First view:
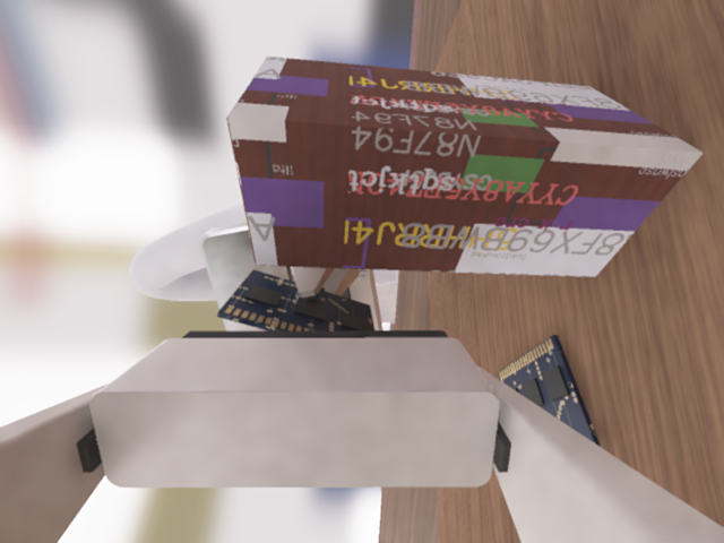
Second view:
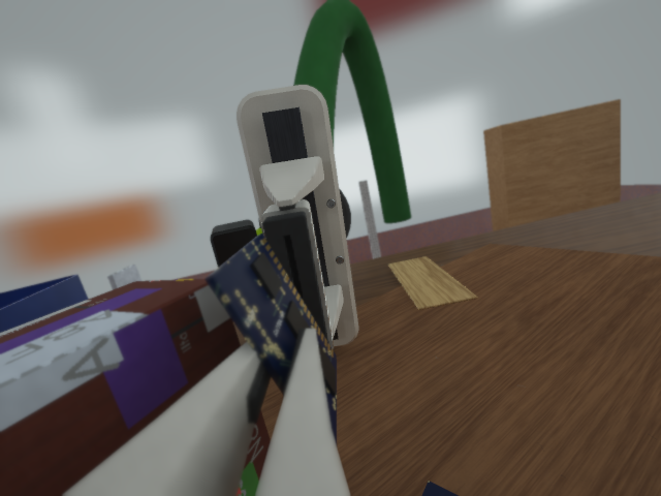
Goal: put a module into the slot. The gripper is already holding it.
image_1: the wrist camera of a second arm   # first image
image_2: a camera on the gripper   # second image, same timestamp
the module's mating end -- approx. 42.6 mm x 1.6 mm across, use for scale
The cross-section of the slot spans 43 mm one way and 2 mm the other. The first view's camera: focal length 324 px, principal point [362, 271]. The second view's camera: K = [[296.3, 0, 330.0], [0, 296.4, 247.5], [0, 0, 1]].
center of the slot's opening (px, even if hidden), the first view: [318, 358]
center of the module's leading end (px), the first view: [301, 337]
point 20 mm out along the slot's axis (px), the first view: [327, 322]
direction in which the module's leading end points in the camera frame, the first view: [0.06, 0.32, -0.95]
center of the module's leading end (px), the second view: [298, 298]
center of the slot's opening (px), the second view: [299, 297]
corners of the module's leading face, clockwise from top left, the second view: [257, 236], [262, 233], [336, 354], [331, 356]
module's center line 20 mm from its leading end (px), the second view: [288, 336]
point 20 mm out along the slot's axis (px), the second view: [297, 331]
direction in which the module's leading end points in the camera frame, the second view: [0.02, -0.25, 0.97]
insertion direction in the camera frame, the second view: [-0.07, -0.29, 0.95]
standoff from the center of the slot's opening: 12.9 mm
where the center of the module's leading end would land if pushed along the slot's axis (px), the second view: [300, 280]
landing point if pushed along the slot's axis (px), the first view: [291, 363]
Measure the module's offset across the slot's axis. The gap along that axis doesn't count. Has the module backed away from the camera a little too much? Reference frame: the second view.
No
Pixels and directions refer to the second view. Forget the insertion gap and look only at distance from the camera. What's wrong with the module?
Too close to the camera.
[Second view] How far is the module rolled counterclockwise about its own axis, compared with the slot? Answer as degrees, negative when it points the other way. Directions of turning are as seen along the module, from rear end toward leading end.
20
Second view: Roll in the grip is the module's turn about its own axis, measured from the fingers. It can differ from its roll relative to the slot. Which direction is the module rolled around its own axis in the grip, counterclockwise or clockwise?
counterclockwise
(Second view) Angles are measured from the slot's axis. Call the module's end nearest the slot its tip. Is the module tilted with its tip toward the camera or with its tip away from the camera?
It's tilted 2° with its tip away from the camera.
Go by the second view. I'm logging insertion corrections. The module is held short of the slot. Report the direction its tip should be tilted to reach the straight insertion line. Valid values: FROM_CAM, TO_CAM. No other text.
TO_CAM
